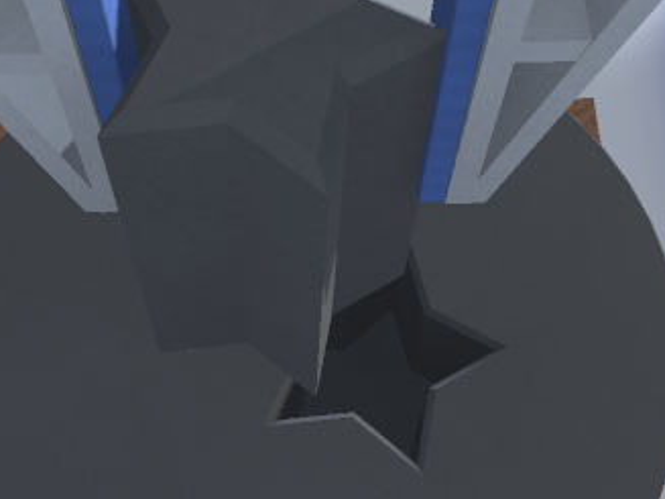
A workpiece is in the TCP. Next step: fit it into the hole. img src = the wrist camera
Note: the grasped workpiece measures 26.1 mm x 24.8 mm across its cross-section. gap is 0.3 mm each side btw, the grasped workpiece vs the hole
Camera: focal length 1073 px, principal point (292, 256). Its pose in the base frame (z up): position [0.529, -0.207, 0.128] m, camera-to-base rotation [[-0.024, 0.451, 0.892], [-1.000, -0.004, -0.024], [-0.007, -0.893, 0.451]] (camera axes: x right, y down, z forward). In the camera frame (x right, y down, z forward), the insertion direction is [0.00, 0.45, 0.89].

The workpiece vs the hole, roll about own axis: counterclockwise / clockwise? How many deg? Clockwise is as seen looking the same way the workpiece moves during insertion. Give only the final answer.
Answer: counterclockwise, 1°
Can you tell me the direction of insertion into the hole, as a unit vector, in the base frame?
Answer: [1.00, -0.03, 0.00]
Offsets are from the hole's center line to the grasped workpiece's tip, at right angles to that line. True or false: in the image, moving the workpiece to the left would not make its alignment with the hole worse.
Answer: False
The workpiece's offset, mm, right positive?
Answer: -11.7 mm
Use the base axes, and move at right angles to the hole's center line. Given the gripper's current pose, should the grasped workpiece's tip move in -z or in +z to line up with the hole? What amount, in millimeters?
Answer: -z, 1.0 mm
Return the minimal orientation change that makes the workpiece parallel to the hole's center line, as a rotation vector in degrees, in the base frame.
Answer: [0, 0, 0]
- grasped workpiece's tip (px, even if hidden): (270, 282)
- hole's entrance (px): (372, 348)
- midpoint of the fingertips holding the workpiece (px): (284, 170)
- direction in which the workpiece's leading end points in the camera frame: [0.00, 0.45, 0.89]
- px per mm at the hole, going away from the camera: 8.0
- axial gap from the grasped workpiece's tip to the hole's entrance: 16.0 mm
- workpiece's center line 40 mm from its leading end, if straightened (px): (258, 38)
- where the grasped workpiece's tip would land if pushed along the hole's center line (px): (273, 341)
